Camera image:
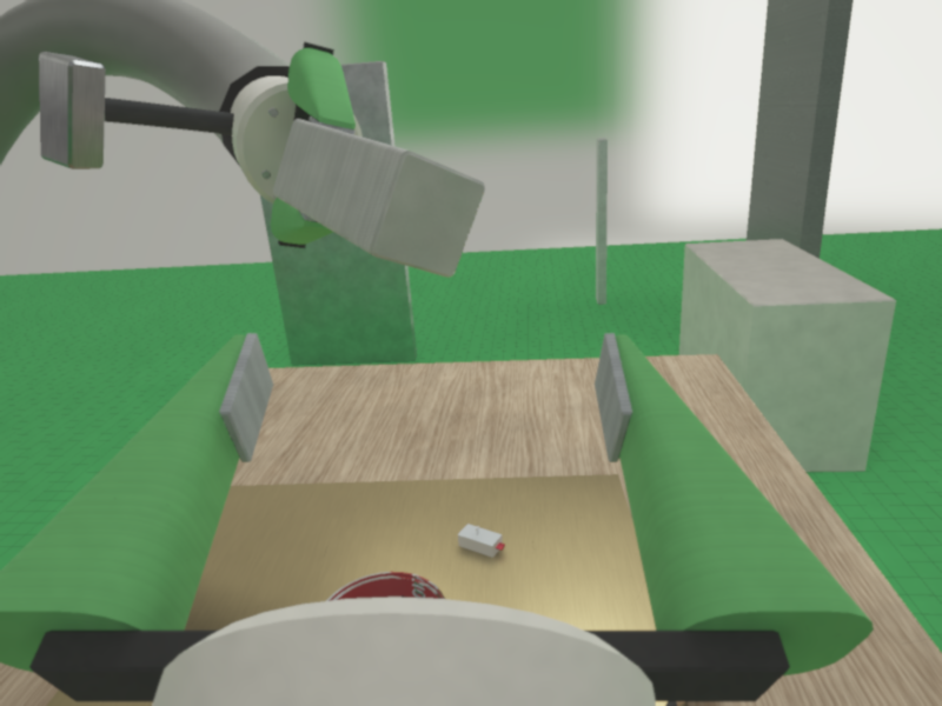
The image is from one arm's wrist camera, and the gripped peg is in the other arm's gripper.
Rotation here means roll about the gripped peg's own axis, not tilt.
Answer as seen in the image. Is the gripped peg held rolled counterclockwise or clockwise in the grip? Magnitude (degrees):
11 degrees clockwise

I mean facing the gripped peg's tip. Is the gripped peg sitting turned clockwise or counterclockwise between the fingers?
Clockwise

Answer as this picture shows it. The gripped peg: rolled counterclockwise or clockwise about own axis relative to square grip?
Clockwise

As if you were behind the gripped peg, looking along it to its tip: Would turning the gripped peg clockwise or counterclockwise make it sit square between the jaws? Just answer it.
Clockwise
